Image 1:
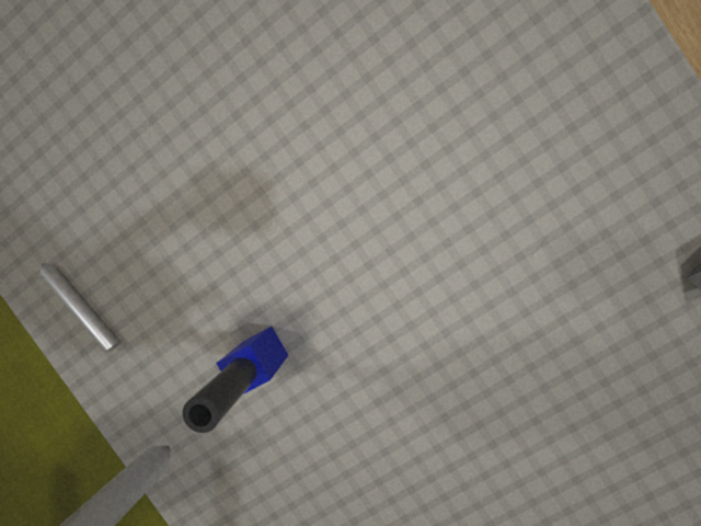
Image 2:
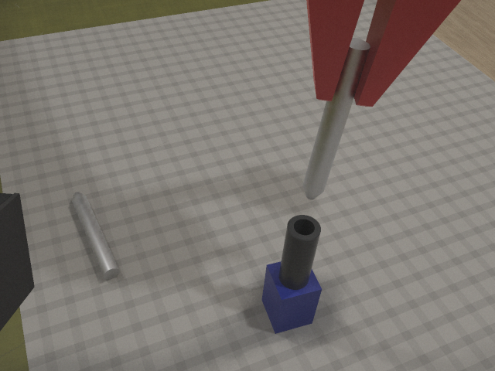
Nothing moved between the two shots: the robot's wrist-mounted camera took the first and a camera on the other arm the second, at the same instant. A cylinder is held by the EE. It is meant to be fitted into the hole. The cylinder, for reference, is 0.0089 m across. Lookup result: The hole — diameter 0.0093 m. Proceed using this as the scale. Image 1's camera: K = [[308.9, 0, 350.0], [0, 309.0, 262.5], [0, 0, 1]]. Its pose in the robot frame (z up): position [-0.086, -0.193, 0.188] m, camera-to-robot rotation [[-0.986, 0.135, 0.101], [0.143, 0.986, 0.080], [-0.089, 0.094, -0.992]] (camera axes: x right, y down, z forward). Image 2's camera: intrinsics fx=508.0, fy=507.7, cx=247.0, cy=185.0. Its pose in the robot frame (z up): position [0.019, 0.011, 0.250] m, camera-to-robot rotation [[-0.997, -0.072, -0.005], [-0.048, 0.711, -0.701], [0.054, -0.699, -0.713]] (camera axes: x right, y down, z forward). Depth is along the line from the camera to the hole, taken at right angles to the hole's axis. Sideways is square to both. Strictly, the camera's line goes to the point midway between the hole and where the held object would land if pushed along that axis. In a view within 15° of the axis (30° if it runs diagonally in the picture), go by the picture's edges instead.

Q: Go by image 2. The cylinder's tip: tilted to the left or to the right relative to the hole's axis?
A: left
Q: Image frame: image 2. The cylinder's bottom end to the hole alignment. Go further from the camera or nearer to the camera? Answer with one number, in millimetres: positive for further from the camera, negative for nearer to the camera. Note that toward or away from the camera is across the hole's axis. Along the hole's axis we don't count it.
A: 0
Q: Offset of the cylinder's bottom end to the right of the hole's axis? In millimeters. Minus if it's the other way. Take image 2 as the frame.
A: 0
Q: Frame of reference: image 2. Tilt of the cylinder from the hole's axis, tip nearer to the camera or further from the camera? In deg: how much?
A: nearer, 6°
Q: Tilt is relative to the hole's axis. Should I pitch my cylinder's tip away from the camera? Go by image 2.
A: Yes.
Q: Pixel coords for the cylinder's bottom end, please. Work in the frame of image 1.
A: [165, 450]
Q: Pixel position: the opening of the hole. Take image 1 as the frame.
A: [199, 415]
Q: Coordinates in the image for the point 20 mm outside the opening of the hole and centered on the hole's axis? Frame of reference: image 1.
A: [164, 451]
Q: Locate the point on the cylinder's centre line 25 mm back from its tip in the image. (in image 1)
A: [102, 511]
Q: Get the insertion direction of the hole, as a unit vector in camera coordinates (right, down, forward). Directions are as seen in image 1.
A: [0.09, -0.09, 0.99]
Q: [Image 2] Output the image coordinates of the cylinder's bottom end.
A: [310, 196]
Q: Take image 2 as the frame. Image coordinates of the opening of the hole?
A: [304, 227]
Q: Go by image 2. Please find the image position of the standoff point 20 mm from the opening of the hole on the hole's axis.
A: [310, 195]
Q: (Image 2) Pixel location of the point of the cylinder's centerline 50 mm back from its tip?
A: [342, 90]
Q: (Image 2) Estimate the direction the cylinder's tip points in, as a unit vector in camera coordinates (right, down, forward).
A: [-0.14, 0.75, 0.64]
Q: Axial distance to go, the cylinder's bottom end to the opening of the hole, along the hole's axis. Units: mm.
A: 19 mm
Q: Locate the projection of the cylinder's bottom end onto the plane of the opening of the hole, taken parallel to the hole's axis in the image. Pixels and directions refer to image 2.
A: [304, 227]
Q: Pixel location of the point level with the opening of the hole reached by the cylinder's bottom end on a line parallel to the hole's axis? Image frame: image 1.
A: [199, 415]
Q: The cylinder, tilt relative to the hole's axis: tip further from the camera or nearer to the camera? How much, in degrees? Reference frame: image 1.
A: further, 7°
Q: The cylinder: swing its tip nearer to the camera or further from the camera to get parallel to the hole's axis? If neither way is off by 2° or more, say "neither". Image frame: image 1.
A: nearer
